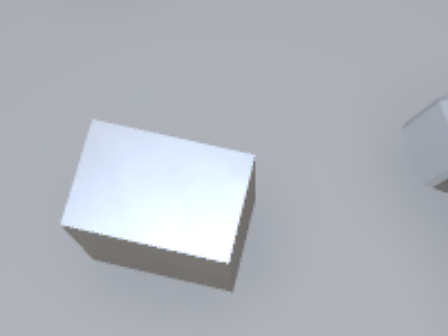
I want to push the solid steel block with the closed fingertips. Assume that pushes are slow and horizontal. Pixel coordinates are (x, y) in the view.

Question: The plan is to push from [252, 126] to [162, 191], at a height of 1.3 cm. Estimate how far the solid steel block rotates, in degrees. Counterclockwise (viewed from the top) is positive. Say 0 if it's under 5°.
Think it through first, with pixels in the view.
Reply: In the view, it goes mostly left.
The center of mass is at [167, 211]. Projected to the push's height, it's at [172, 223].
The push's line passes above the center of mass.
Pushing left, above the center of mass, turns it counterclockwise.
Answer: 35
